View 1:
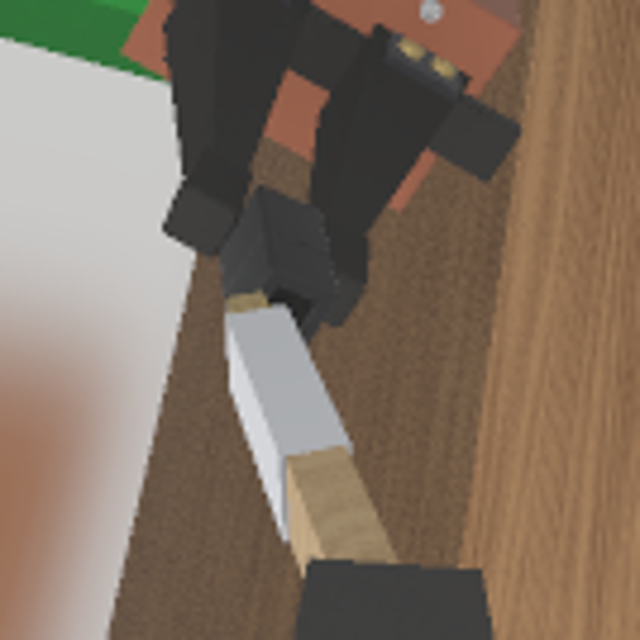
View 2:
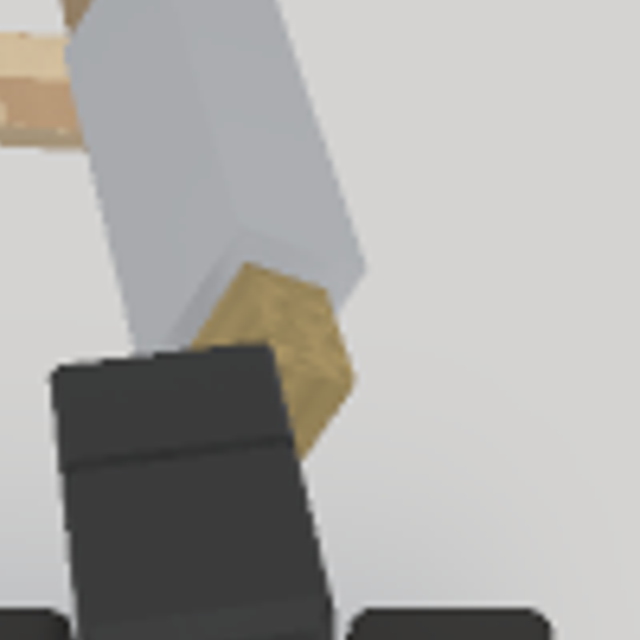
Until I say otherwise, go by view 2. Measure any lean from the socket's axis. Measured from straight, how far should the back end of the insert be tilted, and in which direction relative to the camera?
10°, away from the camera
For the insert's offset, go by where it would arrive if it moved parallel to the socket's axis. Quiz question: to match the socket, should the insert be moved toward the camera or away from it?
Toward it
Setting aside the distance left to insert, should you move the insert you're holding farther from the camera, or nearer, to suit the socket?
Nearer
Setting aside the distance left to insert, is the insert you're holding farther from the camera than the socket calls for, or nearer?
Farther
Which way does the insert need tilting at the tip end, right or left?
Left
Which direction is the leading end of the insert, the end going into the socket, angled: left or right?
right
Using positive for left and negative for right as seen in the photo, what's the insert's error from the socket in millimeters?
-6.1 mm
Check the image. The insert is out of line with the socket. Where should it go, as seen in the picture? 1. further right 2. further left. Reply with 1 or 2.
2
